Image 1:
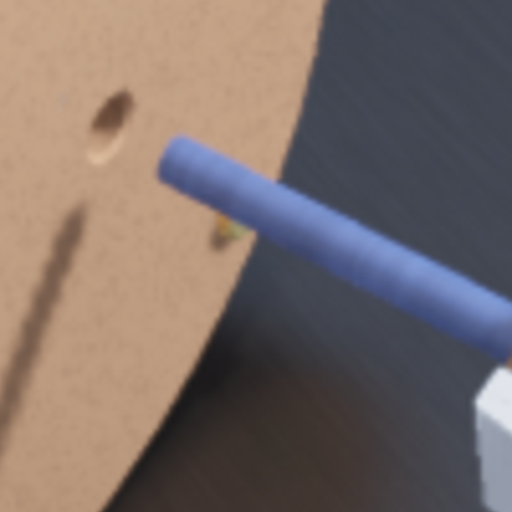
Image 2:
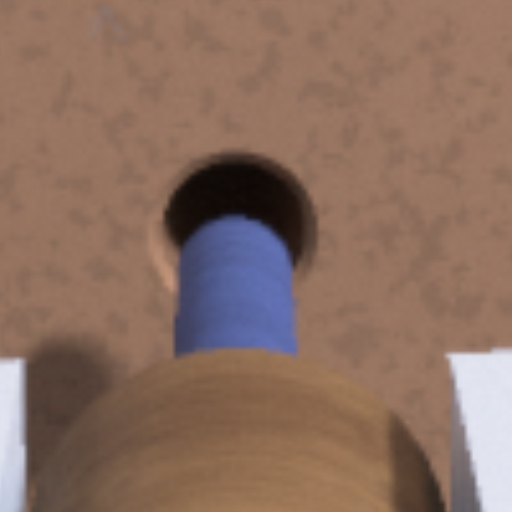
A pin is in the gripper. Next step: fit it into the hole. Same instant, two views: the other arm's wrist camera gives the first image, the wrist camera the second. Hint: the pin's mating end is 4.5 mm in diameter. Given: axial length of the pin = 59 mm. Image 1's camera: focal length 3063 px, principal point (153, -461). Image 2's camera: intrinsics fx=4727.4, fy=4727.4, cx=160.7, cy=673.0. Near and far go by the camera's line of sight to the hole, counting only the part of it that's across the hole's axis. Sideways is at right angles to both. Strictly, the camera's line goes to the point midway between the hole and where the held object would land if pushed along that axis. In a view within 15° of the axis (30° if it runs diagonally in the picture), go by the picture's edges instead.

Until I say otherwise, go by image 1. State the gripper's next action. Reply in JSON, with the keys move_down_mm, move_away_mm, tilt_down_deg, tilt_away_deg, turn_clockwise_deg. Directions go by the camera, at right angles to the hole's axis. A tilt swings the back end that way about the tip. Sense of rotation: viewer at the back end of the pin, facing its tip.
{"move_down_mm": 0.0, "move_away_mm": 0.0, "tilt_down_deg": 0, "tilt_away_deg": 0, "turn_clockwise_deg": 0}
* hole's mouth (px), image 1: (110, 127)
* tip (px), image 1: (172, 159)
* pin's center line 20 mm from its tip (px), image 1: (365, 259)
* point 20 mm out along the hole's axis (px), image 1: (298, 224)
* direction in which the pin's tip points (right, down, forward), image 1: [-0.80, -0.31, 0.52]
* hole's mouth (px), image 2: (233, 234)
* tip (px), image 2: (234, 274)
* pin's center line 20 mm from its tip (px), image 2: (236, 408)
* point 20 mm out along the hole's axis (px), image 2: (235, 359)
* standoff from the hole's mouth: 7 mm
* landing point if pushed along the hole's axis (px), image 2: (233, 234)
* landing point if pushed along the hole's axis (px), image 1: (110, 127)
